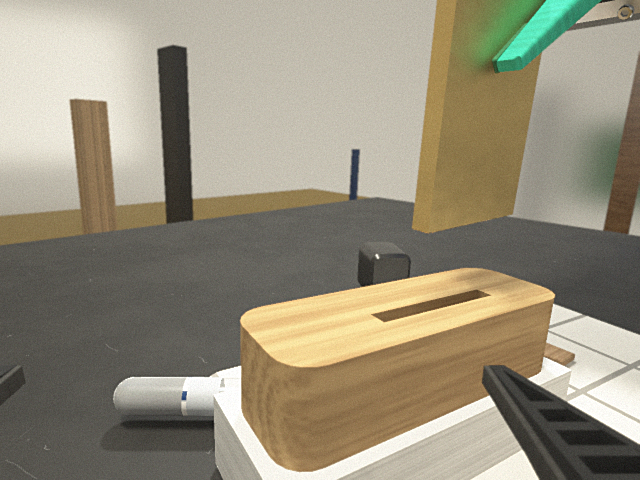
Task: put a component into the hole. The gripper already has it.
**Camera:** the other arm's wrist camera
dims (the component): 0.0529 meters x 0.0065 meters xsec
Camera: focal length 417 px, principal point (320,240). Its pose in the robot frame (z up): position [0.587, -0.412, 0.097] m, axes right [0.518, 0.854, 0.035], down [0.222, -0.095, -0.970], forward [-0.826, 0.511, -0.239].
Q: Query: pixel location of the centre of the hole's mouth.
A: (435,304)
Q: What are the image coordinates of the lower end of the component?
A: (466,221)
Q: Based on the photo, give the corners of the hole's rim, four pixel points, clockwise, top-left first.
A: (370,314), (476,289), (491,295), (384,322)
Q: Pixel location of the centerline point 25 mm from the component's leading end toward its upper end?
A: (477,149)
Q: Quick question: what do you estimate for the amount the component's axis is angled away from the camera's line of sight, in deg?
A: 77 degrees
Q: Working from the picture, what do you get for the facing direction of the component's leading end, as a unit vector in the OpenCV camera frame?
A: [-0.04, 0.96, 0.29]
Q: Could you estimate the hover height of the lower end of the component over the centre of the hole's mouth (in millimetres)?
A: 29.6 mm
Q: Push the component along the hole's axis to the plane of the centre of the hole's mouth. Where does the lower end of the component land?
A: (457,298)
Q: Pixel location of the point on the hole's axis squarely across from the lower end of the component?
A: (444,223)
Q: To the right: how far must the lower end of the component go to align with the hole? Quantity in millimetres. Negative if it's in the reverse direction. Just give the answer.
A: -7.4
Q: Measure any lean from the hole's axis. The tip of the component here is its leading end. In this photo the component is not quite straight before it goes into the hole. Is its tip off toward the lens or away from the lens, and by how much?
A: Away from the lens, 3°
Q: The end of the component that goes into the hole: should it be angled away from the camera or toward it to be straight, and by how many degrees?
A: Toward the camera, 3°
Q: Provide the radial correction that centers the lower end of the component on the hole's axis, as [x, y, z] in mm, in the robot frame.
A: [0.0, -11.5, 0.0]
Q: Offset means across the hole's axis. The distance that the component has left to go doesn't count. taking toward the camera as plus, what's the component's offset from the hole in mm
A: -8.8 mm
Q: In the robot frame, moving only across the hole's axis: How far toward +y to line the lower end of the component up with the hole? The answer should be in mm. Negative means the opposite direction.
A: -11.5
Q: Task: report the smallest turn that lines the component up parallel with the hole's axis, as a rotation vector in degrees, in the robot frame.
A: [-1, -3, 0]
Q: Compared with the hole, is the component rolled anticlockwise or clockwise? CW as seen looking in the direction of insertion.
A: anticlockwise
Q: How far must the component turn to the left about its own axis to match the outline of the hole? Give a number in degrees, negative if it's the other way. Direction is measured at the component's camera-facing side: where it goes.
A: 7
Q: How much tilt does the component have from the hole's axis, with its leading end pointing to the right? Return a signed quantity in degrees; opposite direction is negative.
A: -1
